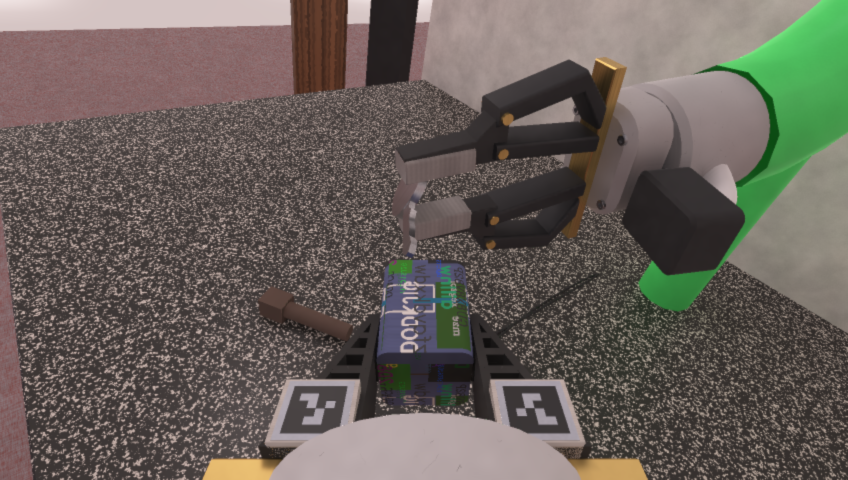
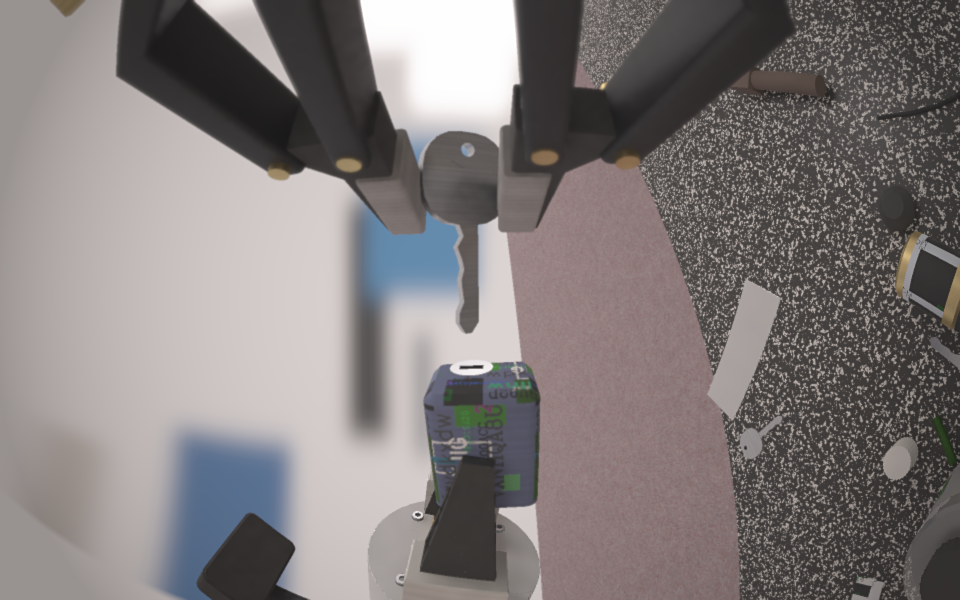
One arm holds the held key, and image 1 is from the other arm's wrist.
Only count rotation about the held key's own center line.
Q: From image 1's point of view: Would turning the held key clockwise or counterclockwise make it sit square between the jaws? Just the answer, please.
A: Counterclockwise
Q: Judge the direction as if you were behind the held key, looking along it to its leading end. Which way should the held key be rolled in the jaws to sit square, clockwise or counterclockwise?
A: Clockwise
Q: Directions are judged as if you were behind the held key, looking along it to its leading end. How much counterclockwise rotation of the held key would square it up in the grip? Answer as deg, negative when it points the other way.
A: -31.4
